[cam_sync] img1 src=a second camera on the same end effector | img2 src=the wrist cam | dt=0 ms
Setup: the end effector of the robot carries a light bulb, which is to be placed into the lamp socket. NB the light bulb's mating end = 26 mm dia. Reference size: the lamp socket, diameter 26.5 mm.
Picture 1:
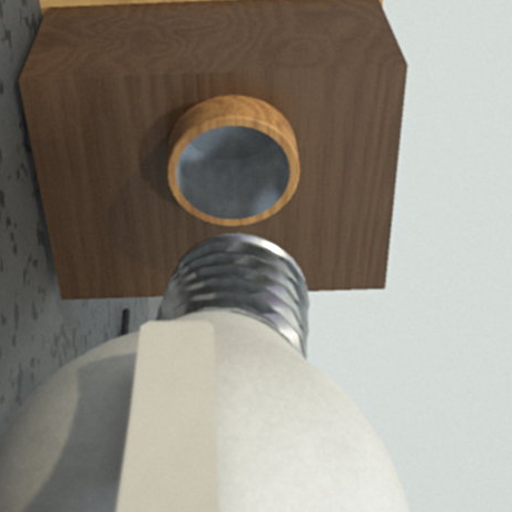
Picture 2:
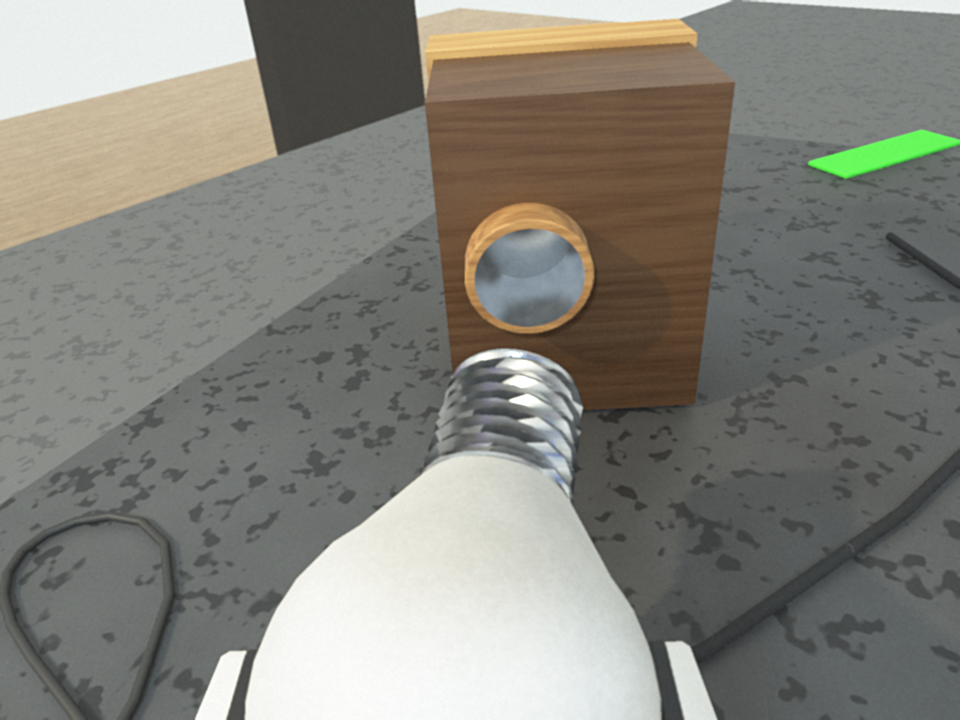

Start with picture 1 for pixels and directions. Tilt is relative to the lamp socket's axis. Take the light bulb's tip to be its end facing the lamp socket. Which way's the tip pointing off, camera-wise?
Away from the camera.

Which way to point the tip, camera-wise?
Toward the camera.

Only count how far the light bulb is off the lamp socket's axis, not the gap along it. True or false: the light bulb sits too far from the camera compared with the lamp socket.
False

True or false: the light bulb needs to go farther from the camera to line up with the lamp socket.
True
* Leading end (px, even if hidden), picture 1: x=239, y=292
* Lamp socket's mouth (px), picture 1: x=233, y=174
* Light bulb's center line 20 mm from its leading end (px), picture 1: x=226, y=359
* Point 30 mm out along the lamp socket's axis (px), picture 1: x=236, y=258
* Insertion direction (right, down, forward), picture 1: [0.00, -0.56, 0.83]
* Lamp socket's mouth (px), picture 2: x=529, y=279
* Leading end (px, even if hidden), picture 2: x=514, y=396
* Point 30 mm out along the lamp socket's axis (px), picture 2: x=538, y=348
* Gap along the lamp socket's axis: 46.0 mm
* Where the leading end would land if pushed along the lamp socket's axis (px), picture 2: x=506, y=281
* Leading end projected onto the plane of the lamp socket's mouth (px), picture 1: x=232, y=154
